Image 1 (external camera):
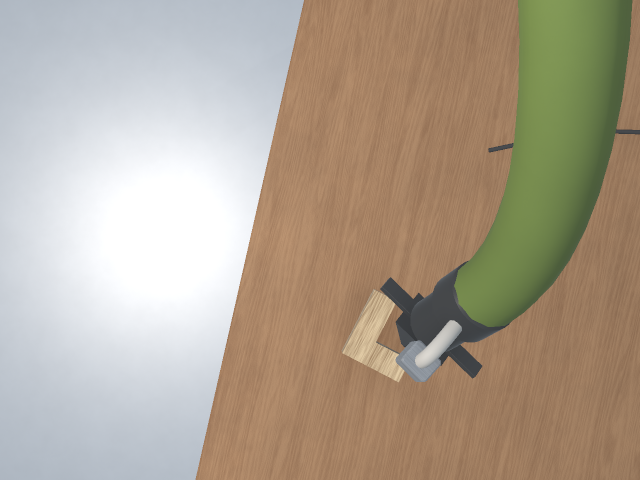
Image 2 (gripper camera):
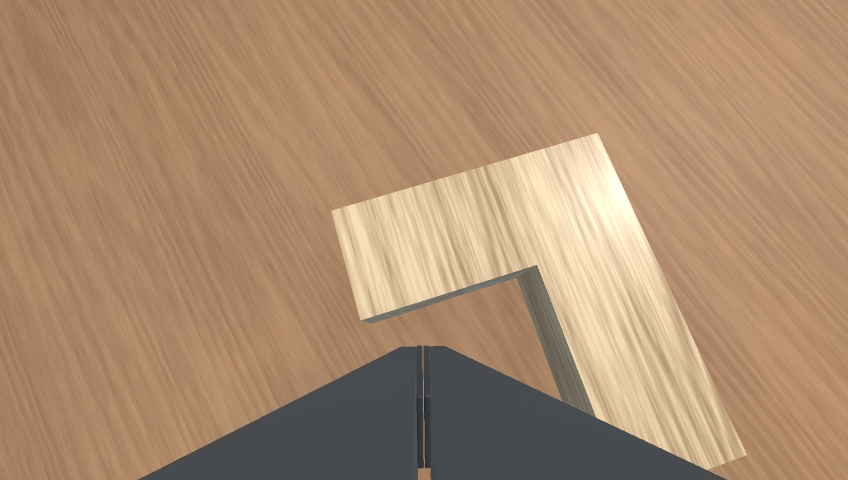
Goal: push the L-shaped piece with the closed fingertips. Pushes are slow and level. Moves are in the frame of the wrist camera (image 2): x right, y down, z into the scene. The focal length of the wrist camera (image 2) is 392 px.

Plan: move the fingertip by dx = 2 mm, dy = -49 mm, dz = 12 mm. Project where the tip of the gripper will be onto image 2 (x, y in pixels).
[429, 167]

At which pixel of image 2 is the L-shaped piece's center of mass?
[534, 280]

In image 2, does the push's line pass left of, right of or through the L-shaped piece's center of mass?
Left of it

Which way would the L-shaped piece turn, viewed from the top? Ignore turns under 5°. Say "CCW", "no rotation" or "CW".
CW
